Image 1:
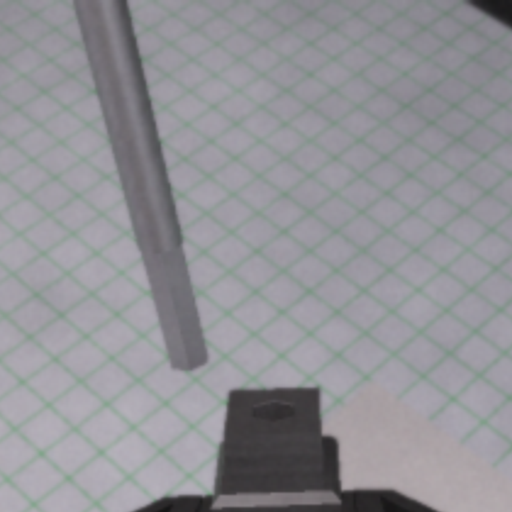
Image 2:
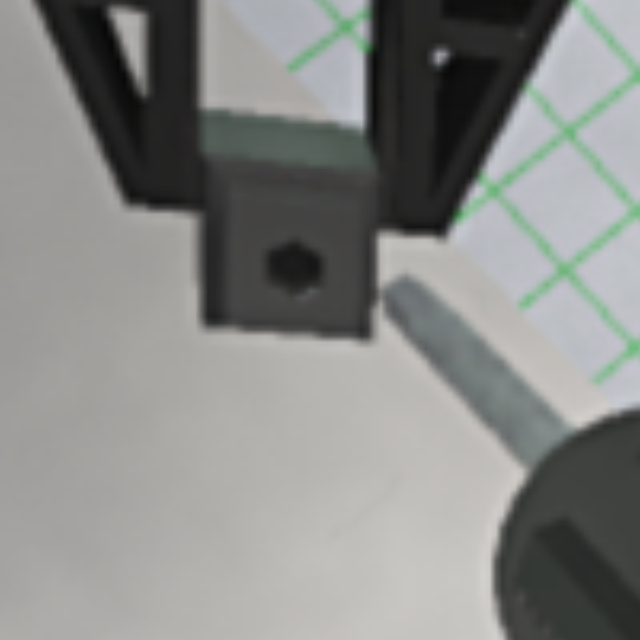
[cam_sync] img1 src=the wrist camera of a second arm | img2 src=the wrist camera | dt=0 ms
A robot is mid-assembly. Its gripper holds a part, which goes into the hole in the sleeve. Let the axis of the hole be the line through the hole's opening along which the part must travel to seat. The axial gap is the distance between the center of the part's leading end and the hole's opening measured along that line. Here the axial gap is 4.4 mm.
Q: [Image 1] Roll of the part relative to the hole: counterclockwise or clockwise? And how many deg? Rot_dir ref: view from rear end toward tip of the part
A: 5° counterclockwise
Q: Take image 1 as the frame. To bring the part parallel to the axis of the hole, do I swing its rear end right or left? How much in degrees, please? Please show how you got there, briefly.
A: Tip at (190,362)
20 mm back along its center line: (126,106)
If it were straight, that would be at (158,101)
The difference has a component of 32.1 px left
At about 14.31 px/mm, that's 32.1 / 14.31 = 2.2 mm
Its rear end leans asin(2.2 / 20) = 6° that way, so its tip points right
Answer: 6° right
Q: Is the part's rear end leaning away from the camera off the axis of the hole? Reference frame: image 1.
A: No
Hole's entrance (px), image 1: (273,410)
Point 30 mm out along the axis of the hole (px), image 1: (244,12)
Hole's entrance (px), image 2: (294,270)
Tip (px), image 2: (406,299)
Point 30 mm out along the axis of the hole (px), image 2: (320,391)
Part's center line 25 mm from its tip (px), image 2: (491,387)
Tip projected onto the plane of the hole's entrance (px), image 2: (400,284)
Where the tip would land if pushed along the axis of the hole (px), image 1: (196,411)
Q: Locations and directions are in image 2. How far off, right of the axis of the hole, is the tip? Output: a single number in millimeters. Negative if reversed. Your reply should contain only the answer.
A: 6.4
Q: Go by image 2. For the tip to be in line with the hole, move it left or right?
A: Left
